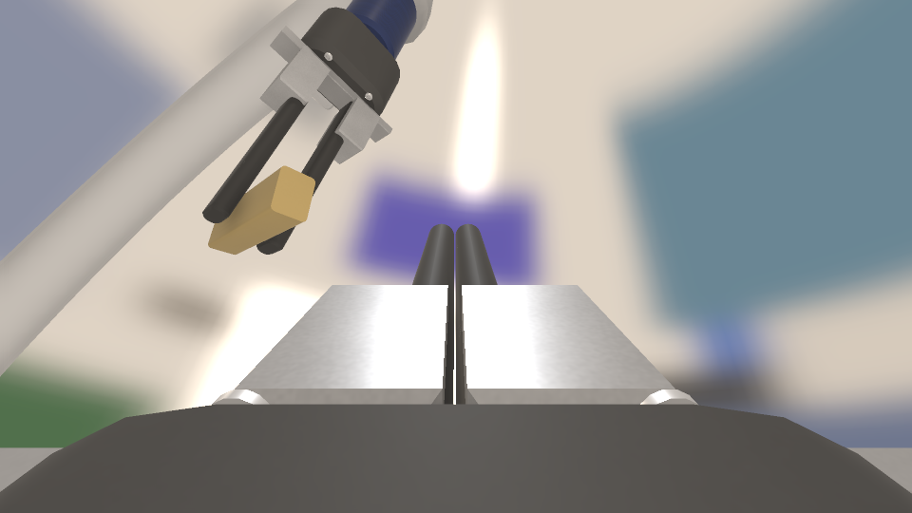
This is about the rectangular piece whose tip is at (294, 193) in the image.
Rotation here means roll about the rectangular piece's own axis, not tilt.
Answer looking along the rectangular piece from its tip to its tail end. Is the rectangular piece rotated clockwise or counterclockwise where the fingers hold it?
counterclockwise
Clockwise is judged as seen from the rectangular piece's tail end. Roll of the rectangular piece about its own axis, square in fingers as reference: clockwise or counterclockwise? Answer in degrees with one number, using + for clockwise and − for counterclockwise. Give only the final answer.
15
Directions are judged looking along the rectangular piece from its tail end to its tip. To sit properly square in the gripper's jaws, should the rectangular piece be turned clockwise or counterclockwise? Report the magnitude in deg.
counterclockwise, 15 degrees
